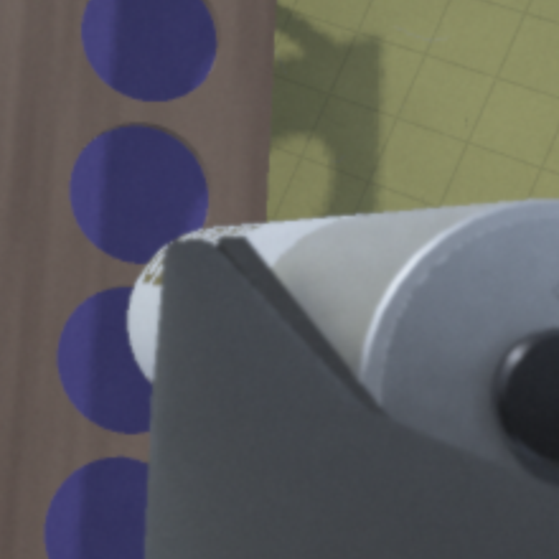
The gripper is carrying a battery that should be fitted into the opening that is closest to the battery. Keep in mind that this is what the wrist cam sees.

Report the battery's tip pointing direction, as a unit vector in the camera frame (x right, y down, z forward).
[-0.05, 0.00, 1.00]

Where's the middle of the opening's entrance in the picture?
(130, 359)

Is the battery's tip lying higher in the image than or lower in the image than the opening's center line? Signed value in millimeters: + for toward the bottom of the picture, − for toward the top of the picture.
-1

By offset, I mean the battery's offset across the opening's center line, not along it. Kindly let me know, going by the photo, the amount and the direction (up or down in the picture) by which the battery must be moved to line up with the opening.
Down, 1 mm

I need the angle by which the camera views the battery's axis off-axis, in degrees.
15°

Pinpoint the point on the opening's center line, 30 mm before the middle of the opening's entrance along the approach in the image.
(179, 344)

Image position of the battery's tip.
(219, 320)

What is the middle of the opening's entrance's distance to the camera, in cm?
18.5 cm

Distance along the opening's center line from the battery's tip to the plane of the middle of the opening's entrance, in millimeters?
Can't tell exactly from nearly end-on: about 47 to 67 mm. A look from the side would help.

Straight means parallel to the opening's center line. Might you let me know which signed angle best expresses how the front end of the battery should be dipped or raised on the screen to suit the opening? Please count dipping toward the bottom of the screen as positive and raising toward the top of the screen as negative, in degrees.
+9°

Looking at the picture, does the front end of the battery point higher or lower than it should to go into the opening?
higher

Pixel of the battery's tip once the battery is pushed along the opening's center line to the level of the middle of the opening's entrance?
(125, 352)
